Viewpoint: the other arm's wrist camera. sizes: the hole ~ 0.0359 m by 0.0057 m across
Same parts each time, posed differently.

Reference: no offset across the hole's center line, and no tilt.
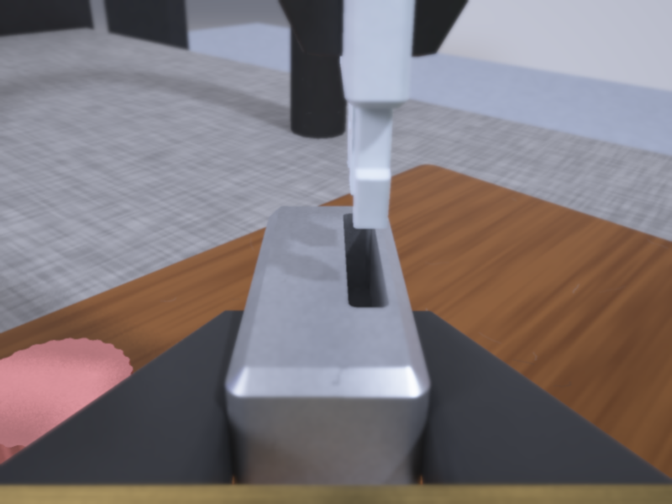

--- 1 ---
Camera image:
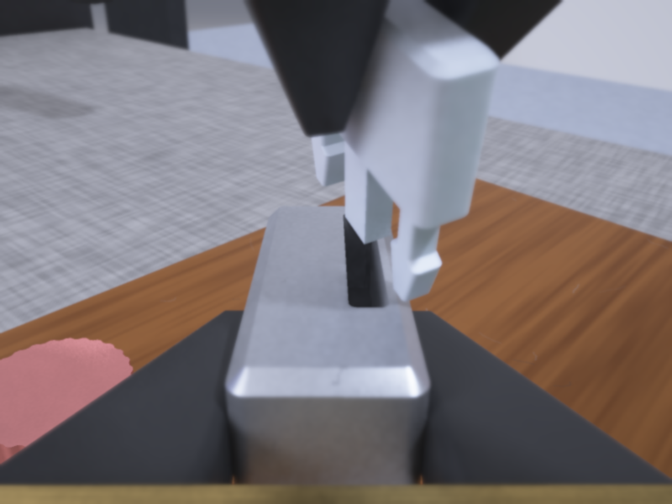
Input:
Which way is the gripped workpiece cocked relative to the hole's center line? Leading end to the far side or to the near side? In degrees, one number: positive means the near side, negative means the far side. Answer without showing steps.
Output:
-21
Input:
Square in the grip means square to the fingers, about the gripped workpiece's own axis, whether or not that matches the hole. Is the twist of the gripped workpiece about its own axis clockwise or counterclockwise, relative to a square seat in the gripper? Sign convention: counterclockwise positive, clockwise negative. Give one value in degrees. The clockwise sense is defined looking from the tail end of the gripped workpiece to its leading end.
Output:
+1
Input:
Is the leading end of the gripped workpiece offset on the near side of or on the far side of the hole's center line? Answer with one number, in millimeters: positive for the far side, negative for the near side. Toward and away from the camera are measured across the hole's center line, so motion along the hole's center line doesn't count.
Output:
-3

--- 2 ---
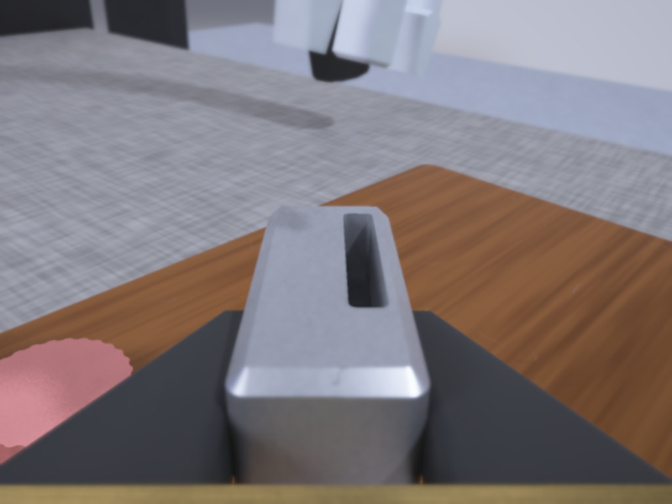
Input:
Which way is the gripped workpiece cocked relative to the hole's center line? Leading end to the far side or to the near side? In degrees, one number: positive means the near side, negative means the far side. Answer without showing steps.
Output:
+7
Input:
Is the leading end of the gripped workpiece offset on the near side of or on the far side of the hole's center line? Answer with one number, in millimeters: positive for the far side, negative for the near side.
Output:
-16
